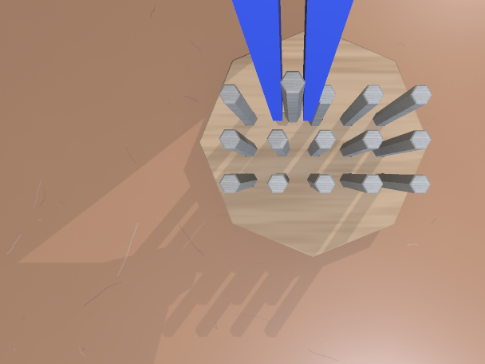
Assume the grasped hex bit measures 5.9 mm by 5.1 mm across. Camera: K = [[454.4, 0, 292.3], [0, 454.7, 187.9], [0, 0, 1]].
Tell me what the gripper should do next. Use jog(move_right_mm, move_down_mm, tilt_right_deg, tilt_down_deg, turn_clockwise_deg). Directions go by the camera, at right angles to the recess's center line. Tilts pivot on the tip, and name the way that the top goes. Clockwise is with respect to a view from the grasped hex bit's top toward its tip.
jog(-4.1, 0.0, 0, 0, 0)
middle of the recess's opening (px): (282, 118)
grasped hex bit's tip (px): (292, 115)
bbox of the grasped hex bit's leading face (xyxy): [285, 109, 300, 122]
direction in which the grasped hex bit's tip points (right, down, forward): [0.00, -0.04, 1.00]
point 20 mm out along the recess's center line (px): (281, 112)
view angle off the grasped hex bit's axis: 7 degrees
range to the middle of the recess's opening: 18.3 cm
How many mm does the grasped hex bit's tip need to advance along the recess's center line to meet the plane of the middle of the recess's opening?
Can't tell exactly from nearly end-on: about 0 to 15 mm. A look from the side would settle it.
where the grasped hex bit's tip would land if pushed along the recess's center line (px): (292, 118)
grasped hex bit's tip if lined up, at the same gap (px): (281, 115)
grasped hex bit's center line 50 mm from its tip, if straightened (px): (292, 92)
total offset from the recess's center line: 4.1 mm
